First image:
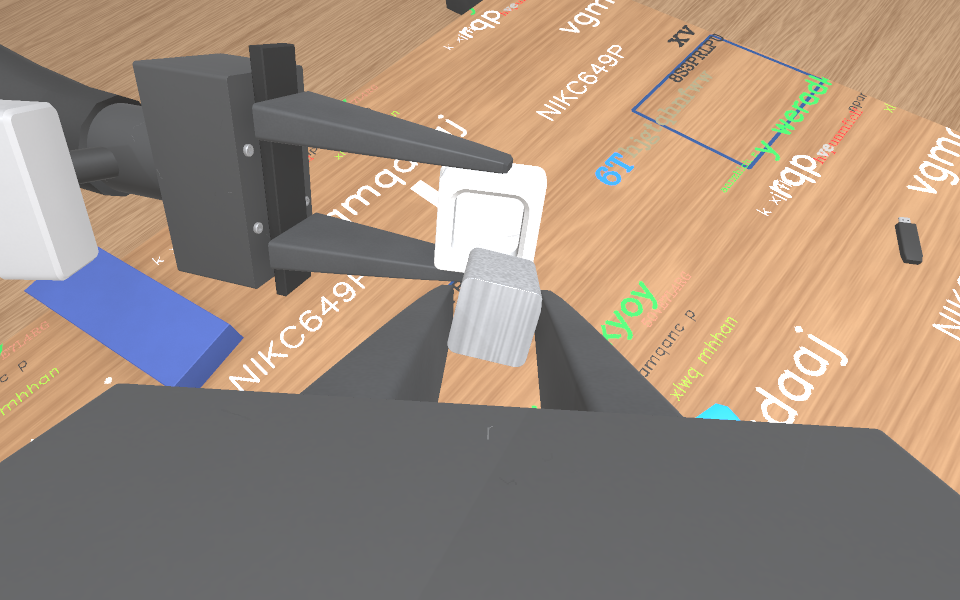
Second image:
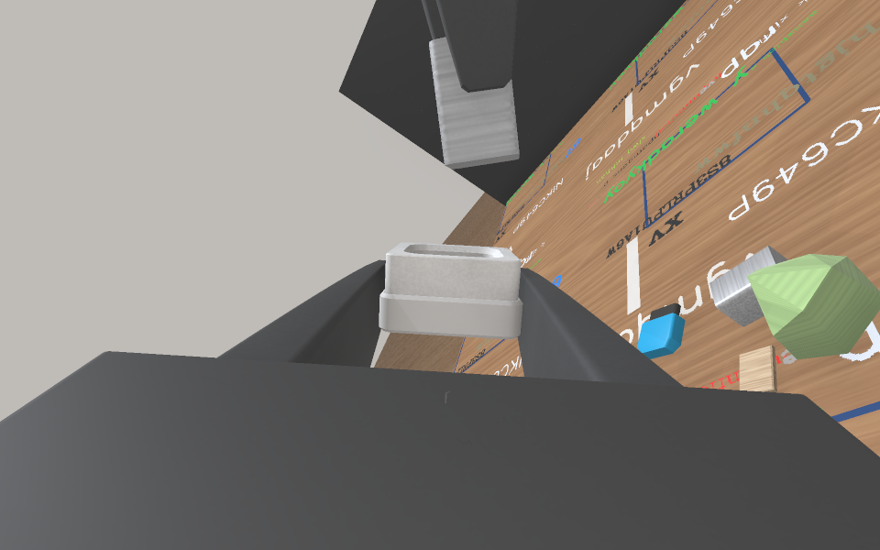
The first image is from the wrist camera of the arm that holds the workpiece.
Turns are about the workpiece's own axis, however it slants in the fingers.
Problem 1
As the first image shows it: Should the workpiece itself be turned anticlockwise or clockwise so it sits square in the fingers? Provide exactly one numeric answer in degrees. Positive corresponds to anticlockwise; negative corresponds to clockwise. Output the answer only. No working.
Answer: 11
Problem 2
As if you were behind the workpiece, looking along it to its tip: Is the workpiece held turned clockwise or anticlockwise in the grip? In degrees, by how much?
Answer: 11 degrees clockwise
